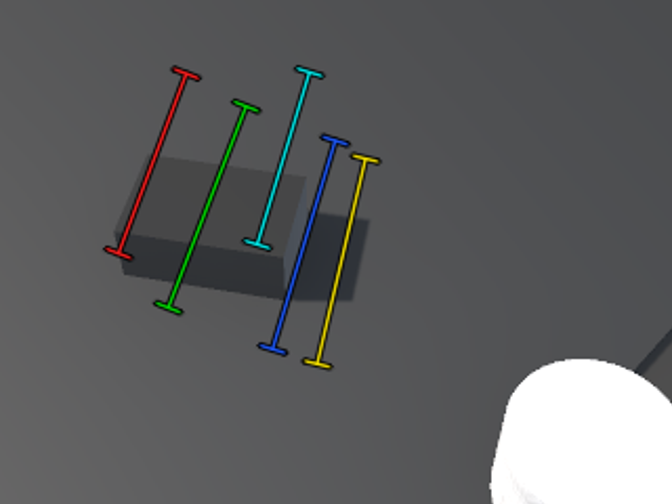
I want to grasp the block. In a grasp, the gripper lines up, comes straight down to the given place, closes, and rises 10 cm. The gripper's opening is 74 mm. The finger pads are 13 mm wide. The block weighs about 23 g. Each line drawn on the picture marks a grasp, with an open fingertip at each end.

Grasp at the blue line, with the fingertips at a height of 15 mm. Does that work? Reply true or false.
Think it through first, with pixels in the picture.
Open fingertips: [272, 349] and [335, 140]
Way in: clear.
The fingers overlap it by 4 mm from their tips.
Width at the pads: 28 mm
Once gripped, the pads press on it head-on.
Weight: about 23 g
Center of mass: [215, 225], 23 mm horizontally from the middle of where it's gripped
The pads can hold that.
Answer: true
